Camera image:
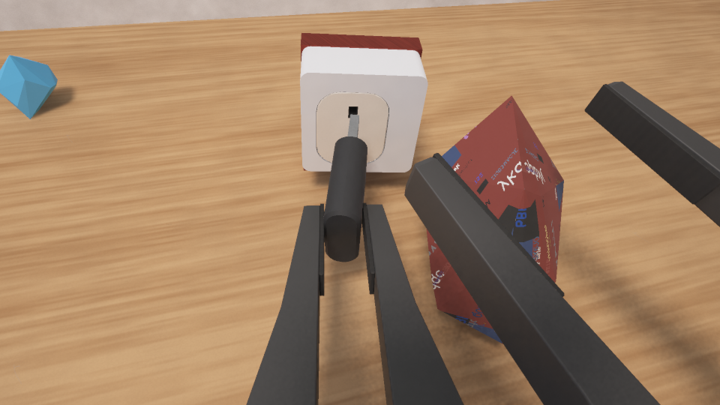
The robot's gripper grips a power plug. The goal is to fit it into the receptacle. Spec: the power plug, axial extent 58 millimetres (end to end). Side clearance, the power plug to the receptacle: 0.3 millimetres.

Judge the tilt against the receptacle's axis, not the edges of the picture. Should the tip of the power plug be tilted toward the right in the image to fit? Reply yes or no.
no
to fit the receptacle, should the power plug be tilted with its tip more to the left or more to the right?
left
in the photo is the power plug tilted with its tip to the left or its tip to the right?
right
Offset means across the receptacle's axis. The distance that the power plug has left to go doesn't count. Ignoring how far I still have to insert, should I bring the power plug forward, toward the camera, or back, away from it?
I should bring it back.
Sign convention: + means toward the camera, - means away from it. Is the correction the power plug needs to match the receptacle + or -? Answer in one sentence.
The correction is -.
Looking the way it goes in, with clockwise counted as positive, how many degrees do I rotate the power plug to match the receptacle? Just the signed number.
+2.2
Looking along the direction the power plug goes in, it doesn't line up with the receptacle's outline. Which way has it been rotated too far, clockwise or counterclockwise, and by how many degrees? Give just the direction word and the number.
counterclockwise 2.2
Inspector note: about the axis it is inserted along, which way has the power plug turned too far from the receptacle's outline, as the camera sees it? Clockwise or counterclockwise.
counterclockwise
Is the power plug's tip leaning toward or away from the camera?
It's leaning toward the camera.
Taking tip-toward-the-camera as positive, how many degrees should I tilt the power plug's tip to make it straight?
-7.4 degrees
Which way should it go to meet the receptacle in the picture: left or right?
Left
